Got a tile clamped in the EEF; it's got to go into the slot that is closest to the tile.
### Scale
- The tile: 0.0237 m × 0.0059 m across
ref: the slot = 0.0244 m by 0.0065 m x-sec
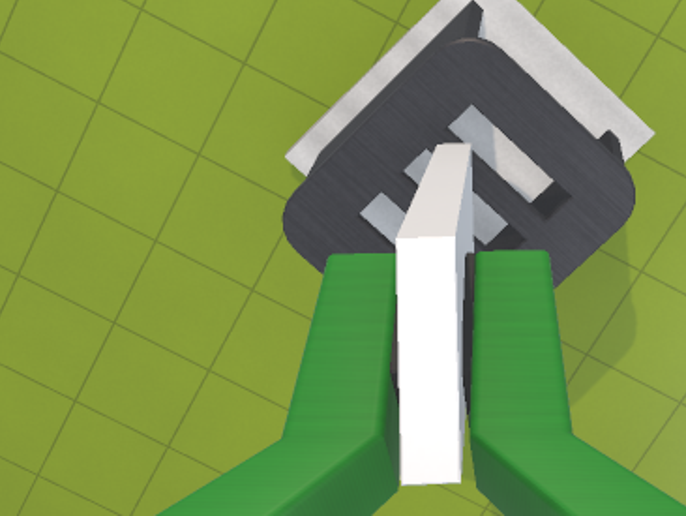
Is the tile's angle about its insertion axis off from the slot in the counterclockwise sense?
No.

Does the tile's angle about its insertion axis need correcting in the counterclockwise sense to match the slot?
Yes.

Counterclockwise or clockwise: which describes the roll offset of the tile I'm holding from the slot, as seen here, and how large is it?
Clockwise, 44°.

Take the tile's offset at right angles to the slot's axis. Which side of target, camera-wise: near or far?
Near.

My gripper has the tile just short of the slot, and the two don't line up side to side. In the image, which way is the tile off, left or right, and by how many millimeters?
Left, 1 mm

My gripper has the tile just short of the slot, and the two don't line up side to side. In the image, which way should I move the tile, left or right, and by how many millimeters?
Right, 1 mm

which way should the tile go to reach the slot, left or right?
right

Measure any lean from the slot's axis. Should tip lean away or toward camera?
toward

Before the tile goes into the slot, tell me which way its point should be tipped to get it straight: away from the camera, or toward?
Toward
